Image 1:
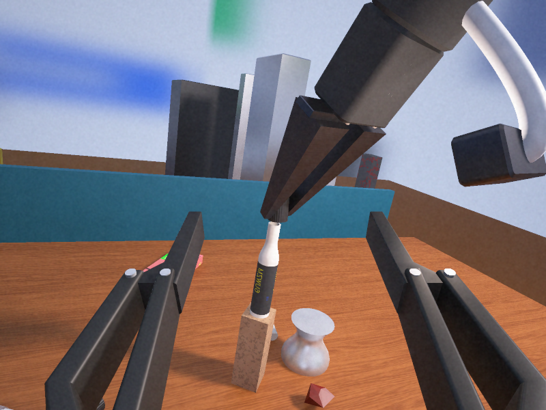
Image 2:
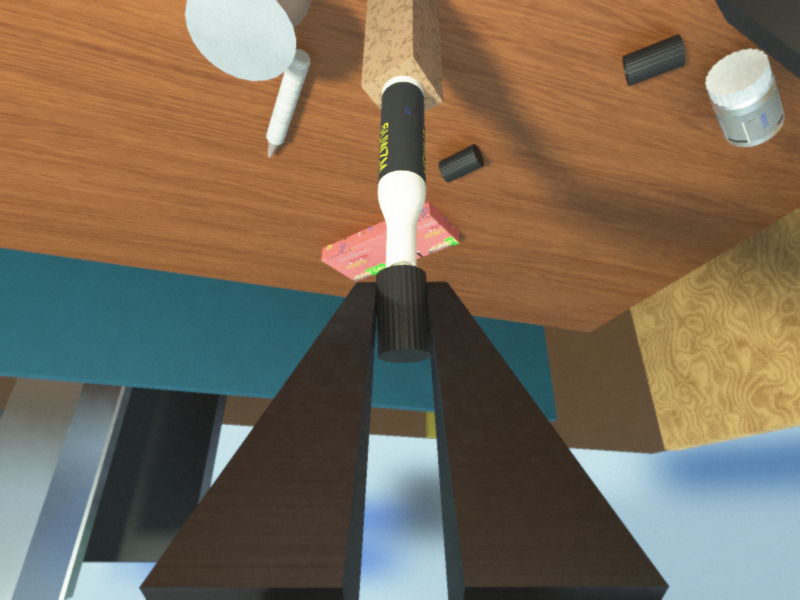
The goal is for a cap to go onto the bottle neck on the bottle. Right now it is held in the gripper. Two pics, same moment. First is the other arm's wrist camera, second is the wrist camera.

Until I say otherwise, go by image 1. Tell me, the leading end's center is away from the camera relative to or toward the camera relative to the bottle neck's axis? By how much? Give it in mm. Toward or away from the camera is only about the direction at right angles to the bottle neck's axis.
2.3 mm toward
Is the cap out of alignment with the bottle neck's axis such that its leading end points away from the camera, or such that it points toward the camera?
toward
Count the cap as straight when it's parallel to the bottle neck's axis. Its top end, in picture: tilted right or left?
left
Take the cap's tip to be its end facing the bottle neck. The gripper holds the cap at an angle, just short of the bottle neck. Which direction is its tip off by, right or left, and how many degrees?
Right, 6 degrees
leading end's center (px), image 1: x=277, y=219
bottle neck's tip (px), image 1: x=274, y=223
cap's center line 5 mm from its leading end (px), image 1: x=278, y=214
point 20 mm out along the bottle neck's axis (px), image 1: x=278, y=203
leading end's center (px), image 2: x=401, y=275
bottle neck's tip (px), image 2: x=401, y=268
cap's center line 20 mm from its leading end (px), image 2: x=403, y=325
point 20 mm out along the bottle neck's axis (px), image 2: x=400, y=315
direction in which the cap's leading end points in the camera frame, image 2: [-0.04, -0.93, 0.37]
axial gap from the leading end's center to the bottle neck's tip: 5.1 mm
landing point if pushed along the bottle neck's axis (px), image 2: x=401, y=264
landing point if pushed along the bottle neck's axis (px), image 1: x=276, y=224
